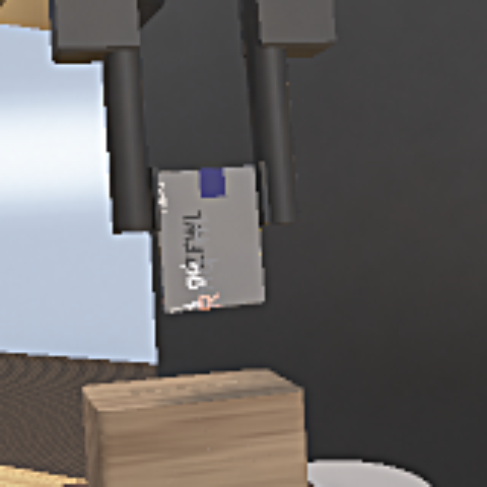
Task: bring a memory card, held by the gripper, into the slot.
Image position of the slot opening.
[183, 387]
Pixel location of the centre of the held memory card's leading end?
[214, 307]
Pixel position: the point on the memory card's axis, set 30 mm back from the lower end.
[204, 178]
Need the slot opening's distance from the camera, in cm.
19.1 cm
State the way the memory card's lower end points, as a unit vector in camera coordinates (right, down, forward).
[0.08, 1.00, -0.01]
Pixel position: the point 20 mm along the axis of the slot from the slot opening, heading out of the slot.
[178, 299]
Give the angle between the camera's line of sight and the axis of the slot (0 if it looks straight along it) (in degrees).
76 degrees
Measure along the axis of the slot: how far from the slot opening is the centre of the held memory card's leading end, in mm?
17.6 mm
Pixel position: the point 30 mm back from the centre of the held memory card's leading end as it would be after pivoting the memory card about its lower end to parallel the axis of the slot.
[207, 177]
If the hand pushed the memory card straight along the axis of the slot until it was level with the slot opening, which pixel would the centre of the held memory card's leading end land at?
[218, 383]
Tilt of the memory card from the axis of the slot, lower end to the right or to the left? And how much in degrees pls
Right, 1 degree
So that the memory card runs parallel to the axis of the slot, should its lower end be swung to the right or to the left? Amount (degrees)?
Left, 1 degree
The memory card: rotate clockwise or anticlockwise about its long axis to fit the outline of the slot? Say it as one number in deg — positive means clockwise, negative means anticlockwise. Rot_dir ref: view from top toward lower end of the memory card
0
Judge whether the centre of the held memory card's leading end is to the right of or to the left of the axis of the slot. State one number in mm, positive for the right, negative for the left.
8.1
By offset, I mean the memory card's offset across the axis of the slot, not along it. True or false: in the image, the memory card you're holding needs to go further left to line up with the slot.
True
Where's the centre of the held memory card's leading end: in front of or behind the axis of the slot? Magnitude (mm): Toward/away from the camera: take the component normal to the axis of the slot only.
Unclear from this view: probably between 1.0 mm behind and 13.0 mm behind. I'd look again from closer, or from another side.
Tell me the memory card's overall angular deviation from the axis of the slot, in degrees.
1 degree
